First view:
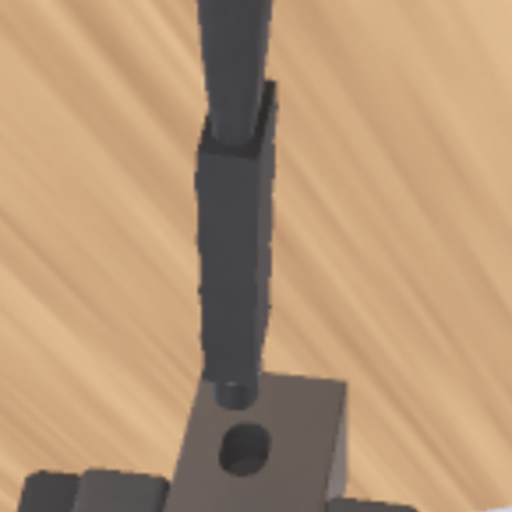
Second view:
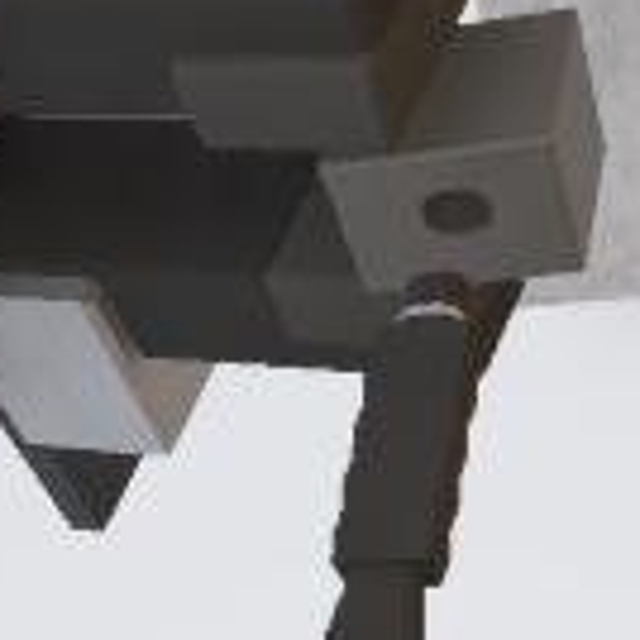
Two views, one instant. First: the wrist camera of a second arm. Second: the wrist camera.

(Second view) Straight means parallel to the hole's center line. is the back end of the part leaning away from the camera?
yes
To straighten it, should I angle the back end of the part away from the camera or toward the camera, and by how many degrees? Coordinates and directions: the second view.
Toward the camera, 4 degrees
